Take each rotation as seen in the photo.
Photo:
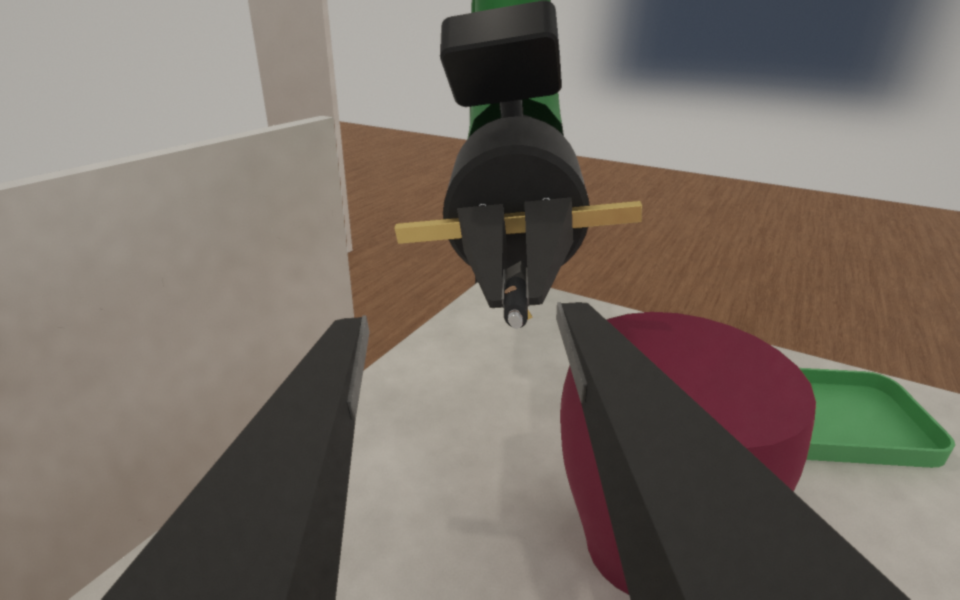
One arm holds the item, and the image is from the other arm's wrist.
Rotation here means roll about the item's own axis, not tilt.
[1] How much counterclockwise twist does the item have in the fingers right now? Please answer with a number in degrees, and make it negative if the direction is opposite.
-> 25
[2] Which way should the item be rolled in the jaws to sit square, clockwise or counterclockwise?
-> clockwise
